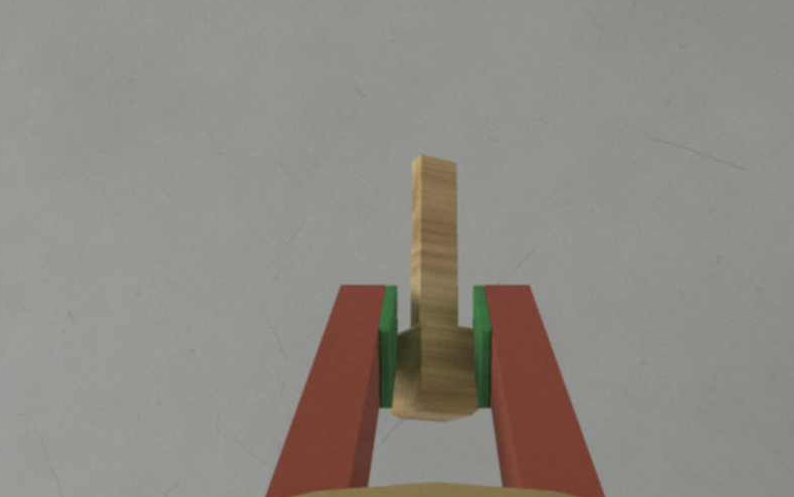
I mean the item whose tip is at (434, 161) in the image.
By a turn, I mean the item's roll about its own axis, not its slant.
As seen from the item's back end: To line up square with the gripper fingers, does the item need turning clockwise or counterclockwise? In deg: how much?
29° counterclockwise
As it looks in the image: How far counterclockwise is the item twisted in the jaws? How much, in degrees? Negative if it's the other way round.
-29
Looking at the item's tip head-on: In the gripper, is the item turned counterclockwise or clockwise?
Counterclockwise
